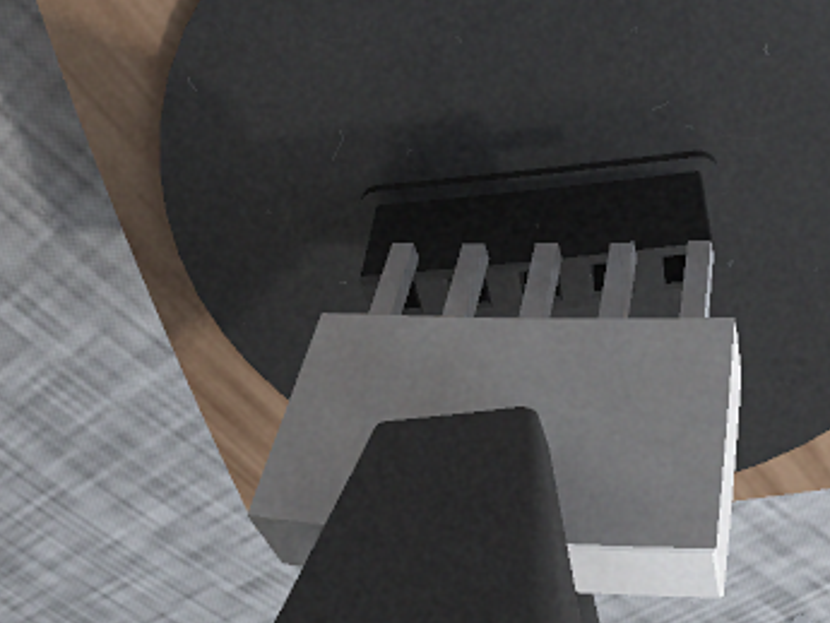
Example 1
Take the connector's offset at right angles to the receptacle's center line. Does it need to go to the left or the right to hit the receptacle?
left
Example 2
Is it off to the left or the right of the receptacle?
right
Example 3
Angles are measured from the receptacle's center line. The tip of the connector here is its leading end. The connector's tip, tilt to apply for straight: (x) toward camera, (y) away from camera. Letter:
y
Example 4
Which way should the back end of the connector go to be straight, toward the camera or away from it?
Toward the camera, by 10°.
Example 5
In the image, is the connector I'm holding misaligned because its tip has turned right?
Yes
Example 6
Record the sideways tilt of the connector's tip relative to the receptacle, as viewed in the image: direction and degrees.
Right, 8°
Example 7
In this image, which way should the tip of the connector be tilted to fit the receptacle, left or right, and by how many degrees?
Left, 8 degrees
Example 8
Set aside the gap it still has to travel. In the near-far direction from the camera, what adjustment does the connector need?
Move it farther from the camera.
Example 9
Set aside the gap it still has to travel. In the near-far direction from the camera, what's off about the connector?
It's too near the camera.
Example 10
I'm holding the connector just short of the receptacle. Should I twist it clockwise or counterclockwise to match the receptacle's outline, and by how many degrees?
Clockwise, 2 degrees.
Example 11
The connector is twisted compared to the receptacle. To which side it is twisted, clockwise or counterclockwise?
Counterclockwise
